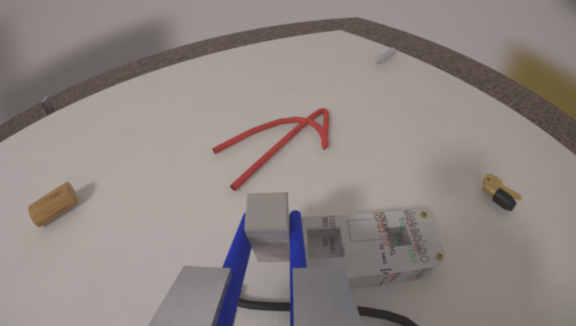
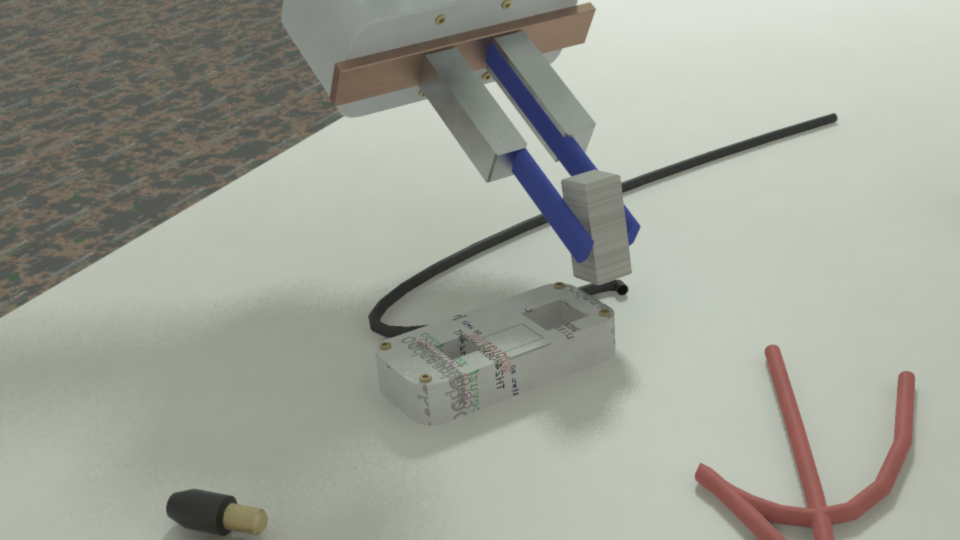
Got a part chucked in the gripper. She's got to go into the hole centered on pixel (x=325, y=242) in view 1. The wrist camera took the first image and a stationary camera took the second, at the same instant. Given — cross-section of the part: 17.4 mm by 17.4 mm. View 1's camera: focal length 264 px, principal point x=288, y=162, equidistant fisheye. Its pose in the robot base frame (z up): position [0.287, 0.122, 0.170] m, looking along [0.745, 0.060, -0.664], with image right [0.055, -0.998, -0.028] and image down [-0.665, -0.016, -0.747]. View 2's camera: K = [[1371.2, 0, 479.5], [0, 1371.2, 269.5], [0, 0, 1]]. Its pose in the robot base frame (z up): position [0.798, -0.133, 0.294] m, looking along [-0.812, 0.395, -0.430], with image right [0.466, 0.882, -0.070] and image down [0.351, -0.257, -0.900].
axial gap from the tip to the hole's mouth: 6 mm
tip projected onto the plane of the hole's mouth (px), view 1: x=275, y=252
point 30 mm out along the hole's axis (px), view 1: x=330, y=210
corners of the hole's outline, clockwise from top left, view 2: x=520, y=311, x=560, y=297, x=588, y=314, x=547, y=329
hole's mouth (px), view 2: x=554, y=313
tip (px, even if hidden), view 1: x=274, y=247
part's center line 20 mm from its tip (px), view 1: x=271, y=232
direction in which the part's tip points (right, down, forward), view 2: [0.15, 0.94, 0.30]

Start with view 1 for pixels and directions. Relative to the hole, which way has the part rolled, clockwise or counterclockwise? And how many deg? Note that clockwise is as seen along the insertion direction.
0°

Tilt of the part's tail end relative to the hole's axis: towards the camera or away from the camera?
towards

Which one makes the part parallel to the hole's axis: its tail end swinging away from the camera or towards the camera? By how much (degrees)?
9° away
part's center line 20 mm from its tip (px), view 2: x=597, y=230
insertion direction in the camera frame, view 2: [0.07, 0.90, 0.43]
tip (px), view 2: x=602, y=276

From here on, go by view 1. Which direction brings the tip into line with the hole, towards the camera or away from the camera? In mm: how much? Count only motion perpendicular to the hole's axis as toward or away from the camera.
7 mm away

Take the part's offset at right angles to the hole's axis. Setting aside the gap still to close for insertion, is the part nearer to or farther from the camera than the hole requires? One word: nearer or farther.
nearer
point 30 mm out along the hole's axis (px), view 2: x=550, y=245
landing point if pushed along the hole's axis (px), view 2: x=603, y=288

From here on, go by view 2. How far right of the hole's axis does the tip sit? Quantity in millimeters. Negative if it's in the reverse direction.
21

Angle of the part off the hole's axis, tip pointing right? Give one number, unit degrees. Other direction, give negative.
5

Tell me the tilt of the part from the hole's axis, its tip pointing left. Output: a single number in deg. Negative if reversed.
-5

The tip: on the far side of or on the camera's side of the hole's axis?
far side

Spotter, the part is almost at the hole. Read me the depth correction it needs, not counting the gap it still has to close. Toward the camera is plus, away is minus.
+21 mm
